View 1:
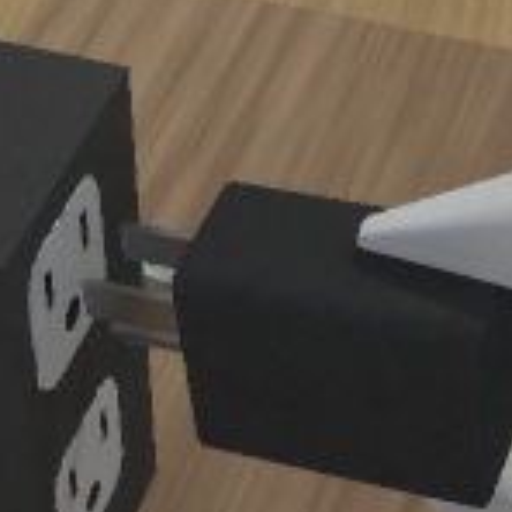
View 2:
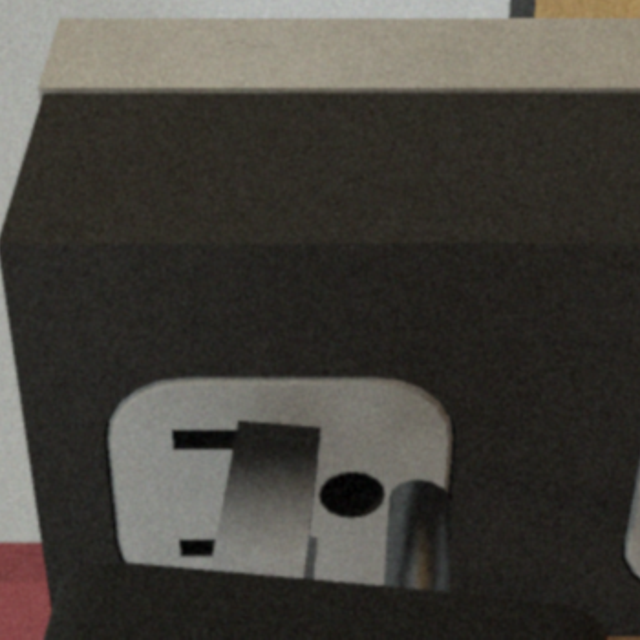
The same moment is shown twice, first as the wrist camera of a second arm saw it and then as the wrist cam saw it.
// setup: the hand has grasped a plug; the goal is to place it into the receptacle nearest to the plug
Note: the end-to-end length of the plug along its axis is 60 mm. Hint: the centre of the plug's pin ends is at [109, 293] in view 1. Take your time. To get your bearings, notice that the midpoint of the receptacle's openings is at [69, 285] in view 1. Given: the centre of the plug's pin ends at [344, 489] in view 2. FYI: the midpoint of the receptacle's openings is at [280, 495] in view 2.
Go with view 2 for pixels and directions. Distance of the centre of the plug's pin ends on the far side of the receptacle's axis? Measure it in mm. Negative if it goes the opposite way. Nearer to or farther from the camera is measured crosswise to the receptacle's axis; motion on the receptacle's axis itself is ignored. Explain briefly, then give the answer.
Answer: View 2: leading end at [344, 489], receptacle at [280, 495]
View 1: leading end at [109, 293], receptacle at [69, 285]
Let g be the gap along the axis, d the offset away from view 2's camera, and s the offset to the right in view 2
s ≈ 5.1 mm
In view 2 it looks -0.5 mm out along the axis: 0.73 g + 0.68 d - 0.02 s = -0.5
In view 1 it looks 5.9 mm out along the axis: 0.94 g - 0.21 d + 0.25 s = 5.9
Solving: g = 3.9 mm, d = -4.7 mm
Answer: -4.7
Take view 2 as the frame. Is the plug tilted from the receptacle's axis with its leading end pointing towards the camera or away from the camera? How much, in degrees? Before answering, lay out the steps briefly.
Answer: Leading end at [344, 489]
10 mm back along its center line: [334, 596]
If it were straight, that would be at [348, 593]
The difference has a component of 3.6 px away from the camera
At about 9.19 px/mm, that's 3.6 / 9.19 = 0.4 mm
Its rear end leans asin(0.4 / 10) = 2° that way, so its leading end points towards the camera
Answer: towards, 2 degrees
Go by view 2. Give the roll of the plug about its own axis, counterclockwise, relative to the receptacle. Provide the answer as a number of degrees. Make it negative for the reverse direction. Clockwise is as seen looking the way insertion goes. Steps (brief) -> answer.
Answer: Across its leading end, its midline runs from [240, 480] to [449, 498]
Matched to the receptacle, that would run from [240, 481] to [449, 497]
So it's rolled about 1° clockwise
Answer: -1
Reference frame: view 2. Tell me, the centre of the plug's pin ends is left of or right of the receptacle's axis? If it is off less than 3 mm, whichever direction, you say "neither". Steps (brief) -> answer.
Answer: Leading end at [344, 489], receptacle at [280, 495]
Gap along the axis ≈ 3.8 mm
Pushed straight in, it lands at [343, 453]
Its miss has a component of 63.0 px right
Scale that way ≈ 12.26 px/mm
Offset = 63.0 / 12.26 = 5.1 mm
Answer: right
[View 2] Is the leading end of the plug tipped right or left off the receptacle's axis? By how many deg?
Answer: right, 6 degrees
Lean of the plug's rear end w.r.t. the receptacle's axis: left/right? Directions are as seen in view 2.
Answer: left
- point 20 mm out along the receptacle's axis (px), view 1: [200, 317]
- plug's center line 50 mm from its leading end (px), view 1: [435, 359]
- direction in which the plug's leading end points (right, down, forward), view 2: [0.10, -0.57, 0.81]
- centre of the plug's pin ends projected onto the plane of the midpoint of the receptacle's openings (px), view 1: [85, 287]
